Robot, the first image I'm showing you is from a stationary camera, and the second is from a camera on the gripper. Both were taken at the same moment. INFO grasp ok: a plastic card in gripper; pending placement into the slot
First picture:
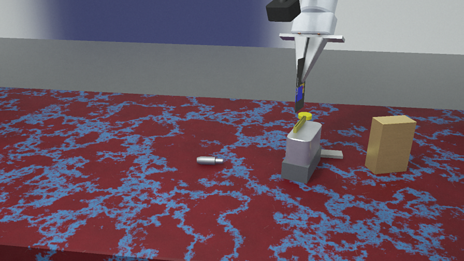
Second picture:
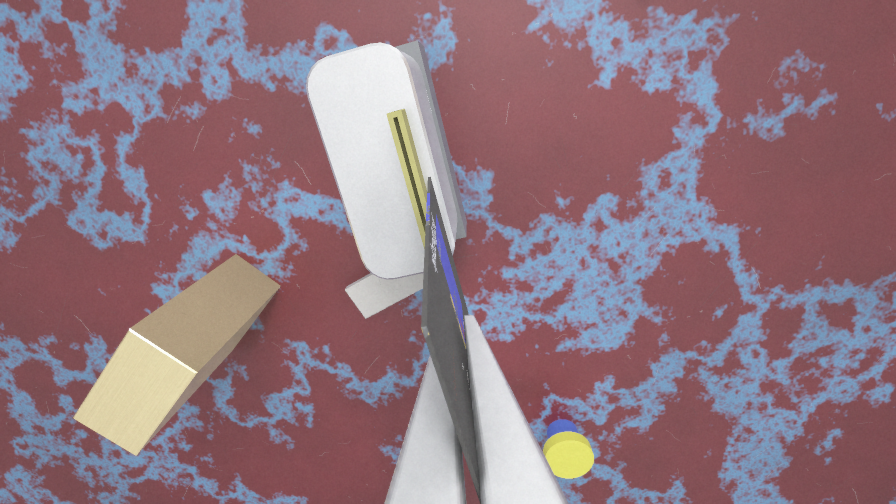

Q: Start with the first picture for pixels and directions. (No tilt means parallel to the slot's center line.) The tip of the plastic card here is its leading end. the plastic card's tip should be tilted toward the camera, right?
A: no

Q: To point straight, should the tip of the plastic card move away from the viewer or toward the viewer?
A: away

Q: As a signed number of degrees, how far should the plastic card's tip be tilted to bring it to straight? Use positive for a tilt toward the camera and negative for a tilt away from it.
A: -7°

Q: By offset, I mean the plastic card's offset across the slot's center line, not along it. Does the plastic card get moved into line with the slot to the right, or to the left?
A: right

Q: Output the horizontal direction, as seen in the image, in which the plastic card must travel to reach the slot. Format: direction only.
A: right

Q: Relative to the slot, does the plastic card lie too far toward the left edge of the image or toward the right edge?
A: It lies too far toward the left edge.

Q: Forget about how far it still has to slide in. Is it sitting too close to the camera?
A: No

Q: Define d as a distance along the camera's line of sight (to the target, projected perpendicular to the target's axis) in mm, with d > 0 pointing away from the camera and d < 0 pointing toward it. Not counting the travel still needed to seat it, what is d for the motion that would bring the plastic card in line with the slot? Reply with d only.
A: -21
